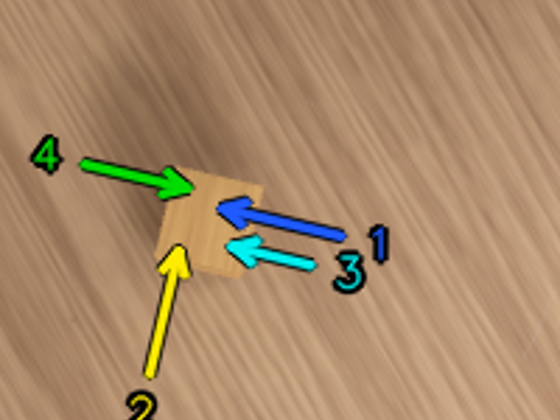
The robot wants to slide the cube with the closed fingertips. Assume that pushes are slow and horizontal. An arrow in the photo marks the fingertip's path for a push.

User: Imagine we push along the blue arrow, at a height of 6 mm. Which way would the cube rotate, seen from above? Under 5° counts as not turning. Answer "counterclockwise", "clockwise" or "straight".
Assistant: counterclockwise
